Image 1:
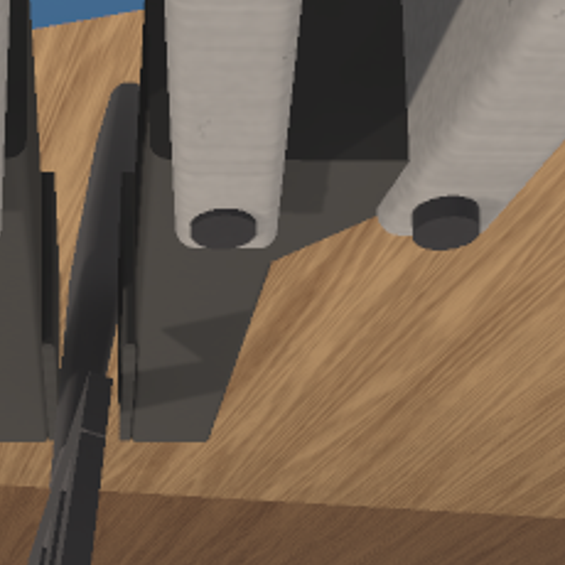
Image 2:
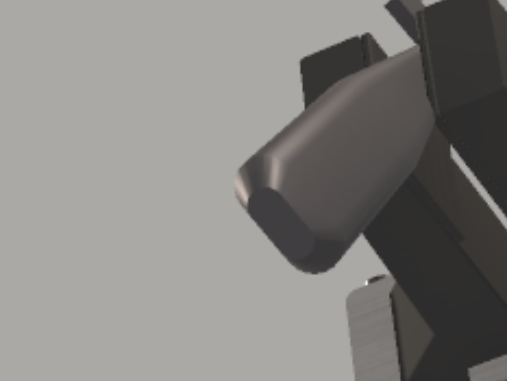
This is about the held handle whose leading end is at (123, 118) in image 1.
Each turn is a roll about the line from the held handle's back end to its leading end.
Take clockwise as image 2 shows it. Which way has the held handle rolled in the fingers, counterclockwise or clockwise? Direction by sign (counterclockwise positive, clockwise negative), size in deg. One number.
17
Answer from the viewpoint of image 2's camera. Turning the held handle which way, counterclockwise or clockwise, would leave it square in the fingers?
Clockwise
